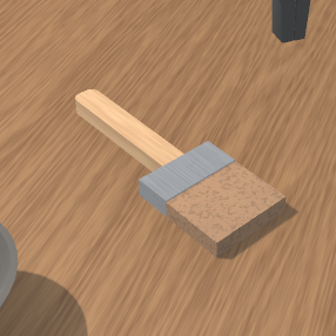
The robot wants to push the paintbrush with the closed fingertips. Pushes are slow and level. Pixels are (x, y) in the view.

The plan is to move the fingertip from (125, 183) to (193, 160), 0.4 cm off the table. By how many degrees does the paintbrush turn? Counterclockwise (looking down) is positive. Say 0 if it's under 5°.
-22
